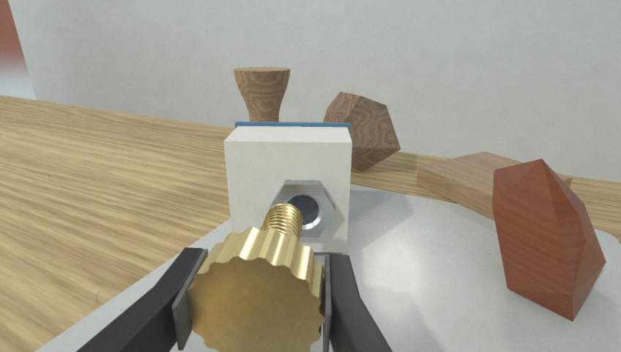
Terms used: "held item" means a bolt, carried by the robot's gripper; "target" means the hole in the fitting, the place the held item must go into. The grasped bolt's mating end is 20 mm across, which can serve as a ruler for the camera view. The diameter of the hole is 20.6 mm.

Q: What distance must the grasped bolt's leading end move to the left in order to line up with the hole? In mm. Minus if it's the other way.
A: -9.0
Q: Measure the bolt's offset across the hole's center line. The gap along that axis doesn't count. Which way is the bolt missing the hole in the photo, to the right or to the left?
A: It's missing it to the left.
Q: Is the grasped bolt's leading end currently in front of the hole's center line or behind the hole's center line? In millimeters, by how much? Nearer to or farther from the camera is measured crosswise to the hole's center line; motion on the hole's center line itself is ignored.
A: 7.5 mm in front
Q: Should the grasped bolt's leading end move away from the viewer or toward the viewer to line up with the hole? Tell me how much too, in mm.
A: 7.5 mm away
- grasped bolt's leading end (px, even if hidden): [284, 219]
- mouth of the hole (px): [302, 211]
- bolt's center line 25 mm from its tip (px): [276, 245]
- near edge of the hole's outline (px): [304, 196]
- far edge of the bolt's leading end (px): [282, 234]
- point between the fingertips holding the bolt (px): [266, 270]
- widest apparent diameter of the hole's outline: 34 px
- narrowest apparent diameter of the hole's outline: 30 px
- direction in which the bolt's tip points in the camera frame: [0.09, -0.36, 0.93]
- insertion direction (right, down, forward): [0.03, -0.37, 0.93]
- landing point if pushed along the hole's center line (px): [289, 198]
